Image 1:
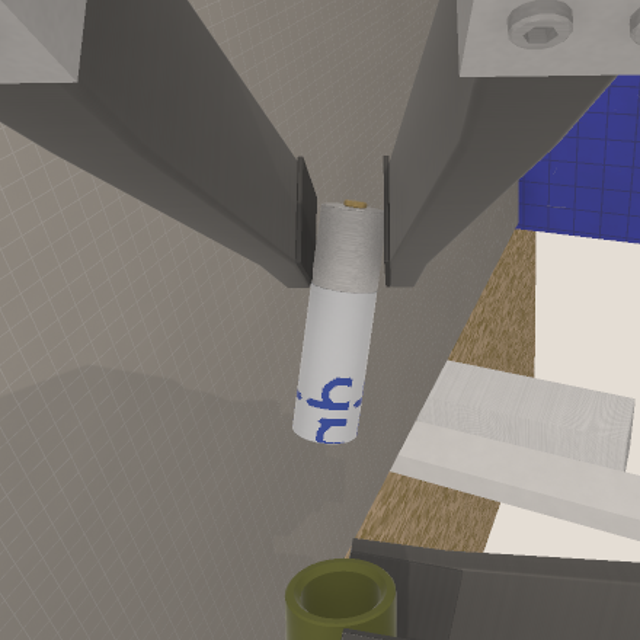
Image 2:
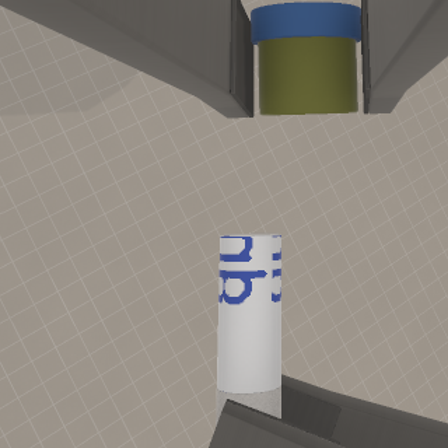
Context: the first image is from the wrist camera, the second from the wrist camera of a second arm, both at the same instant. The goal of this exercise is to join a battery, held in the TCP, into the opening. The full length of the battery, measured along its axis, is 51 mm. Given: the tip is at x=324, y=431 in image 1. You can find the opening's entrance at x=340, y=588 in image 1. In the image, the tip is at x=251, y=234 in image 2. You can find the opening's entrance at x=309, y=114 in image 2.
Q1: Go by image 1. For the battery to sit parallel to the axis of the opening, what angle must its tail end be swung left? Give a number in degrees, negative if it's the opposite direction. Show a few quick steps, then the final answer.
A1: Tip at x=324, y=431
50 mm back along its center line: x=354, y=207
If it were straight, that would be at x=318, y=205
The difference has a component of 36.2 px right
At about 4.74 px/mm, that's 36.2 / 4.74 = 7.6 mm
Its tail end leans asin(7.6 / 50) = 9° that way, so its tip points left
Final answer: 9

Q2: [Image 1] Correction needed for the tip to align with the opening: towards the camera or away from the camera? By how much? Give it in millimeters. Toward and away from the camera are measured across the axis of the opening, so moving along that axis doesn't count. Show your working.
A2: Image 1: tip at x=324, y=431, opening at x=340, y=588
Image 2: tip at x=251, y=234, opening at x=309, y=114
Let g be the gap along the axis, d the offset away from image 1's camera, and s the offset to the right in image 1
s ≈ -2.5 mm
In image 1 it looks 31.2 mm out along the axis: 0.84 g + 0.55 d + 0.01 s = 31.2
In image 2 it looks -14.3 mm across the axis (right is positive): -0.99 d - 0.16 s = -14.3
Solving: g = 27.5 mm, d = 14.8 mm
Final answer: towards, 14.8 mm

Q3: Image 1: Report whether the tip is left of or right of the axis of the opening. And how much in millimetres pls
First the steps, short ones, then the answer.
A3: Tip at x=324, y=431, opening at x=340, y=588
Gap along the axis ≈ 27.5 mm
Pushed straight in, it lands at x=327, y=549
Its miss has a component of 11.9 px left
Scale that way ≈ 4.67 px/mm
Offset = 11.9 / 4.67 = 2.5 mm
Final answer: left, 2.5 mm
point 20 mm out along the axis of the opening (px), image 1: x=338, y=495
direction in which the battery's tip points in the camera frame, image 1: [-0.14, 0.98, 0.12]
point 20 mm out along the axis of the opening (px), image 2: x=311, y=201
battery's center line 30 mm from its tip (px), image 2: x=249, y=371
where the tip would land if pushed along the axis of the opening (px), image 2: x=248, y=115
